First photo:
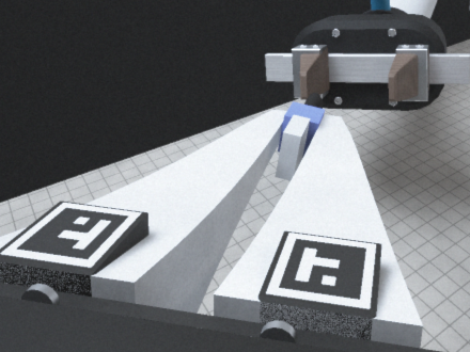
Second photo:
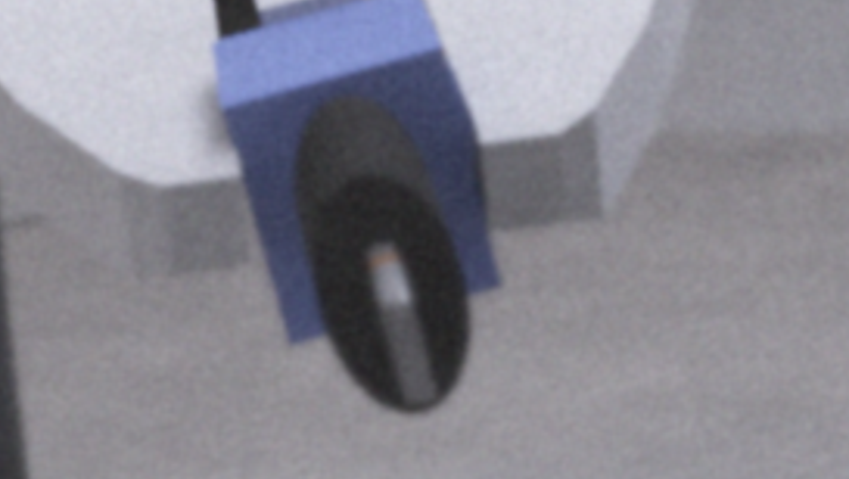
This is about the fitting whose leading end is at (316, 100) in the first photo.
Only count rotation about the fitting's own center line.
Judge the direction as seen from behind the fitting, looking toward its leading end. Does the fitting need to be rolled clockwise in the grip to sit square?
no
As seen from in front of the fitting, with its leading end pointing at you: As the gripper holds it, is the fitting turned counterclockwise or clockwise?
counterclockwise
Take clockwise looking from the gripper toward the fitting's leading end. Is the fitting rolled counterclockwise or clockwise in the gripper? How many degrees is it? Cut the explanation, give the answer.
clockwise, 8°
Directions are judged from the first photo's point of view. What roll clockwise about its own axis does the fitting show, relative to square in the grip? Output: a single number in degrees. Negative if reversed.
8
